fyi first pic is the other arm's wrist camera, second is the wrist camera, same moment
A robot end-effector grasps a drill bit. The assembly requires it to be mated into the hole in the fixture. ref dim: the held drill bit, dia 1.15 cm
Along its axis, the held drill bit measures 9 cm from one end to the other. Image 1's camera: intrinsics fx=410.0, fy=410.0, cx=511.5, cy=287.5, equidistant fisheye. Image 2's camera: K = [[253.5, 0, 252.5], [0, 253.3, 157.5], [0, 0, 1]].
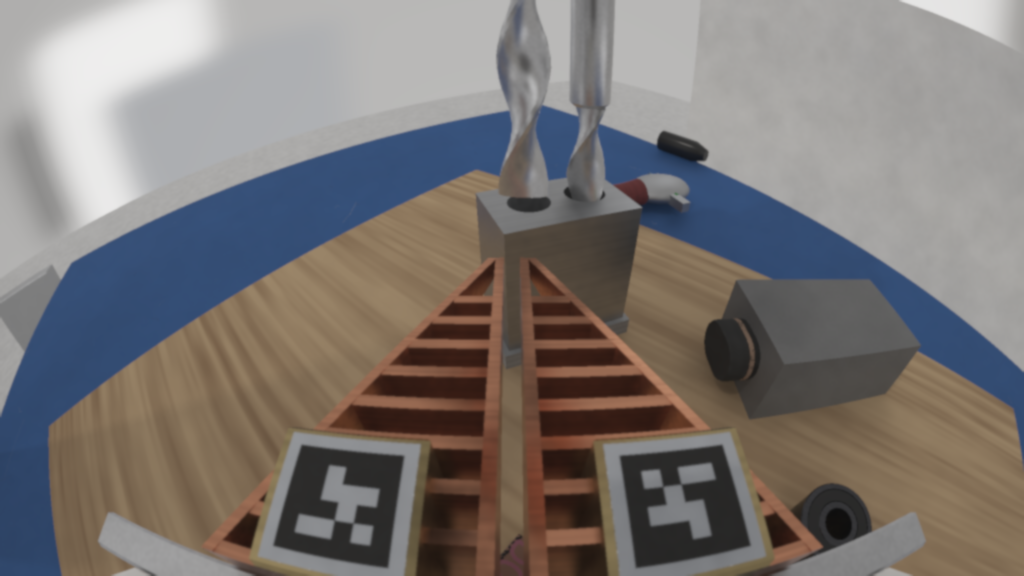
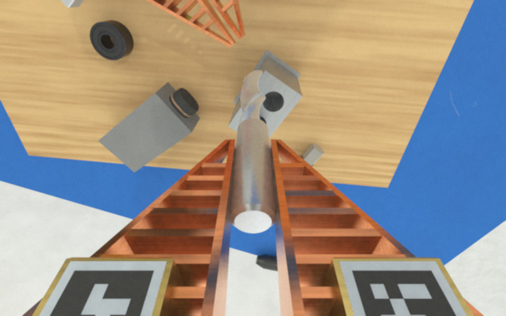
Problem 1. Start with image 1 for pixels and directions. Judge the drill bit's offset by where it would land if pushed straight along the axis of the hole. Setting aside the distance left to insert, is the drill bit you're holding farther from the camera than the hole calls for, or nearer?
Nearer
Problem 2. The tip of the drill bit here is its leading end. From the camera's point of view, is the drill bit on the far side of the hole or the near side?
The near side
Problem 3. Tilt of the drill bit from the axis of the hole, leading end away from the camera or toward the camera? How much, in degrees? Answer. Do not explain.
toward, 8°
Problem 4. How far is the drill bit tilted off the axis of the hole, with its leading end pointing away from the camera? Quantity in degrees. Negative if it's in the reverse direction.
-8
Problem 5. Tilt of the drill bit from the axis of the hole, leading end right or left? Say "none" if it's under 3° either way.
none
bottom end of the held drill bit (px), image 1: (523, 194)
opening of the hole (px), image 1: (528, 202)
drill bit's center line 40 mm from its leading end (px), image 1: (523, 14)
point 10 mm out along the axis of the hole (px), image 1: (528, 170)
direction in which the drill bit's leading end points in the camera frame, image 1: [0.01, 0.86, 0.51]
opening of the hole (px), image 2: (273, 101)
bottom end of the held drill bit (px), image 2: (252, 76)
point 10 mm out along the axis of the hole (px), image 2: (273, 108)
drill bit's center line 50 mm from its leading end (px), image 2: (252, 130)
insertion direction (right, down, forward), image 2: [0.07, -0.55, 0.83]
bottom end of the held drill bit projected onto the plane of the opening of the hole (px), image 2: (254, 70)
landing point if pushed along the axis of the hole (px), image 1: (524, 241)
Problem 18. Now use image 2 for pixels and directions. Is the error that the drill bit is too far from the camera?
No
